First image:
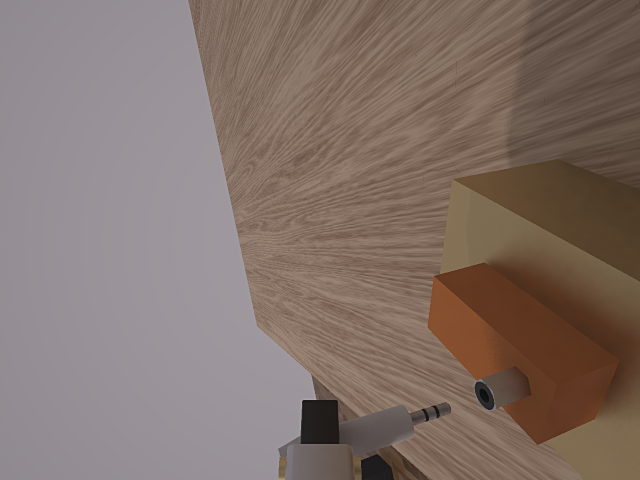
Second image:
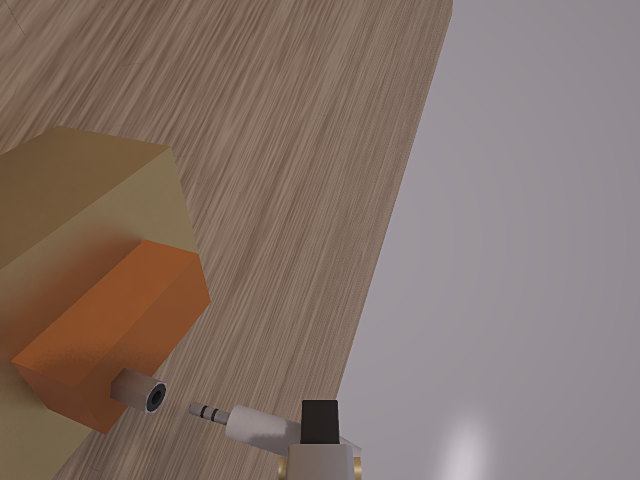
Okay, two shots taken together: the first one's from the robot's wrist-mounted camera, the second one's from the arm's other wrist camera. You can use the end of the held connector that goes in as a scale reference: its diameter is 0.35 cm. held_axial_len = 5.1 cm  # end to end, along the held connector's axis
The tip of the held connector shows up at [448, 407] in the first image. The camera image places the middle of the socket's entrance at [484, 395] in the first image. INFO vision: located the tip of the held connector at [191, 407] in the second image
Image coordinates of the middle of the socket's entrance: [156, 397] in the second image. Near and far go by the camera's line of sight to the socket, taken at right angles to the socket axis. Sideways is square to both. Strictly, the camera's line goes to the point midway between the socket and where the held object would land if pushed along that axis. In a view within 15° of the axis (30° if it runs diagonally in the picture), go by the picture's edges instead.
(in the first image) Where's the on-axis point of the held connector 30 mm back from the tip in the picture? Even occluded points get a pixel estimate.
[354, 437]
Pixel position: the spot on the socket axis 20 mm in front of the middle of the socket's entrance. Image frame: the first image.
[427, 417]
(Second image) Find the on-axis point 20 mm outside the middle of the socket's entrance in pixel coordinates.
[212, 420]
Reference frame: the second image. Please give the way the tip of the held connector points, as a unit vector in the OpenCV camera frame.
[-0.95, -0.18, 0.26]
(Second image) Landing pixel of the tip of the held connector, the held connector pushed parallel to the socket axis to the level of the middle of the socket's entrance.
[157, 394]
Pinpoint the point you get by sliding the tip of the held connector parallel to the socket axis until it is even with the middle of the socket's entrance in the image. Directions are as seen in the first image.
[482, 394]
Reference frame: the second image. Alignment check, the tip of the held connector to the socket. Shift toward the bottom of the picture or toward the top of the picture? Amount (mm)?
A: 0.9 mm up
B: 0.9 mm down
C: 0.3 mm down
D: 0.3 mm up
B
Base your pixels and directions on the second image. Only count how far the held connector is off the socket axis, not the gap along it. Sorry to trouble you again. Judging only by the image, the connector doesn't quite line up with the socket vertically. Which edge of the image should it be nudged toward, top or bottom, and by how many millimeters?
Bottom, 0.9 mm
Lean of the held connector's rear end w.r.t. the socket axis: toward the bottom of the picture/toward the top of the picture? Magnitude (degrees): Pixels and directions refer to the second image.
Up, 3°
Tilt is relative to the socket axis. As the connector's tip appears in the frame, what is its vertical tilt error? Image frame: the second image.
Tip tilted down
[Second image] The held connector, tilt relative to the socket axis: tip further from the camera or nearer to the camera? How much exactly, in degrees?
Nearer, 1°
